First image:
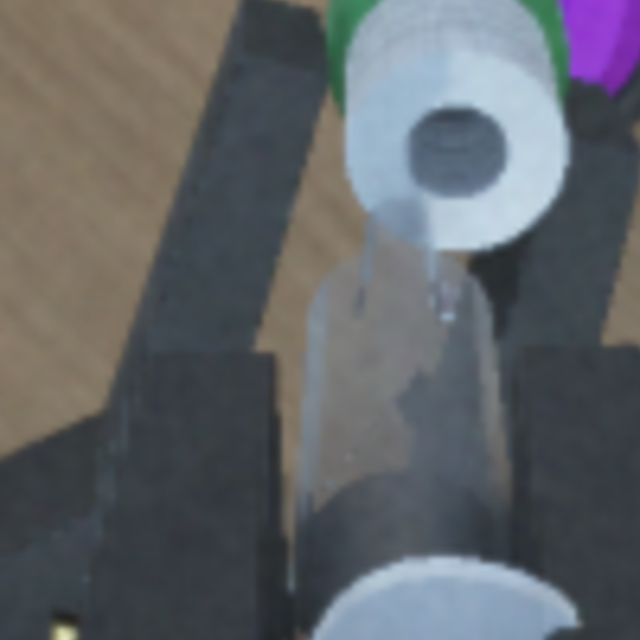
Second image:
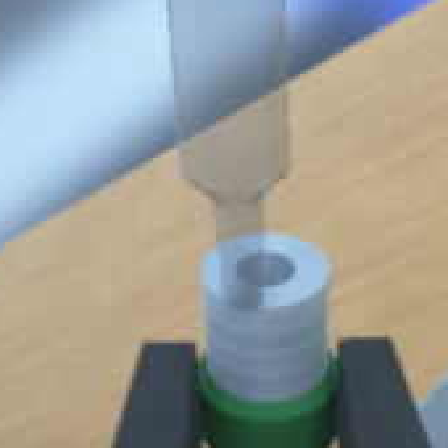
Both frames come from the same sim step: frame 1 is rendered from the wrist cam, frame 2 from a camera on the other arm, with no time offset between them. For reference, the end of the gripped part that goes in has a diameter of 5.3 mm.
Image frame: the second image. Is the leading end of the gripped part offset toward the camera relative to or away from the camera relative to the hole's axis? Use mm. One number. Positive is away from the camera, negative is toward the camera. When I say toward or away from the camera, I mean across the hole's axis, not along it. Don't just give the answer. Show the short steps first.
The second image: tip at (245, 299), hole at (265, 268)
The first image: tip at (398, 226), hole at (456, 152)
Let g be the gap along the axis, d the offset away from the second image's camera, and s the offset to the right in the second image
s ≈ -2.3 mm
In the second image it looks -3.3 mm out along the axis: 0.81 g + 0.59 d + 0.01 s = -3.3
In the first image it looks 4.5 mm out along the axis: 0.42 g - 0.85 d + 0.32 s = 4.5
Solving: g = 0.3 mm, d = -6.0 mm
Answer: -6.0
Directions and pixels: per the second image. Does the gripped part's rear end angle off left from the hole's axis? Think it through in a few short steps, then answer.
Tip at (245, 299)
30 mm back along its center line: (227, 31)
If it were straight, that would be at (237, 38)
The difference has a component of 9.7 px left
At about 10.74 px/mm, that's 9.7 / 10.74 = 0.9 mm
Its rear end leans asin(0.9 / 30) = 2° that way, so its tip points right
Answer: Yes
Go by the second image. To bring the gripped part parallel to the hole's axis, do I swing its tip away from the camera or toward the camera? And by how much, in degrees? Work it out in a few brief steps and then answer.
Tip at (245, 299)
30 mm back along its center line: (227, 31)
If it were straight, that would be at (237, 38)
The difference has a component of 8.0 px away from the camera
At about 4.09 px/mm, that's 8.0 / 4.09 = 2.0 mm
Its rear end leans asin(2.0 / 30) = 4° that way, so its tip points toward the camera
Answer: 4° away
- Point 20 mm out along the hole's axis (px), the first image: (470, 296)
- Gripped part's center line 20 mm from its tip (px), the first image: (400, 356)
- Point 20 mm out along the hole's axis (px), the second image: (262, 109)
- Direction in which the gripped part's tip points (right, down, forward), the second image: [0.01, 0.95, 0.31]
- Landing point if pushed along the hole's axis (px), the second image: (245, 302)
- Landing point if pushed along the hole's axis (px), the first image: (398, 224)
